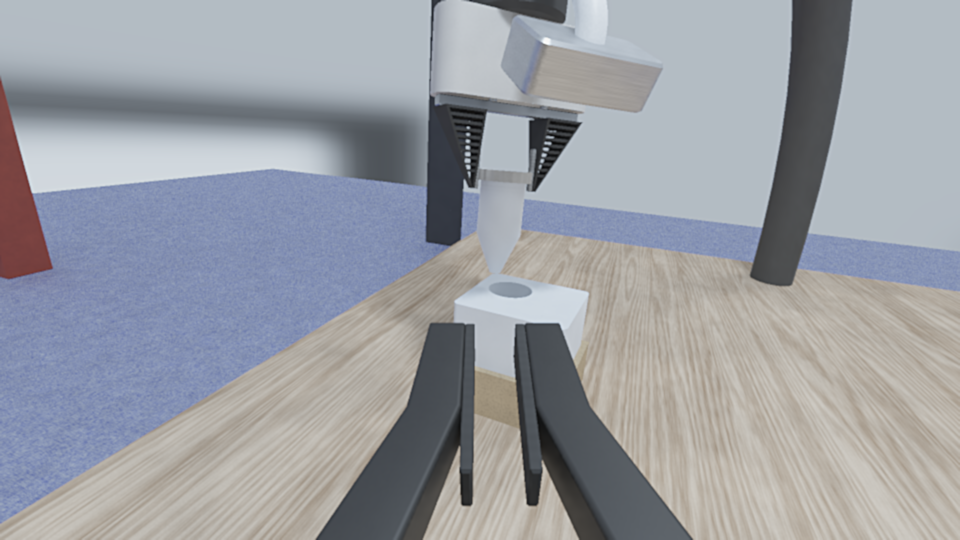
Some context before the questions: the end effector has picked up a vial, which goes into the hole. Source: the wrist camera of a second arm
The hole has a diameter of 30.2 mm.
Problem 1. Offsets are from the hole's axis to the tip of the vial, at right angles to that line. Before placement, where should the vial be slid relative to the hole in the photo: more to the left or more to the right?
It should be slid more to the right.
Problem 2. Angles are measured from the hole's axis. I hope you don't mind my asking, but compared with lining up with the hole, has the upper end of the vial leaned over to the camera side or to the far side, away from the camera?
Far side
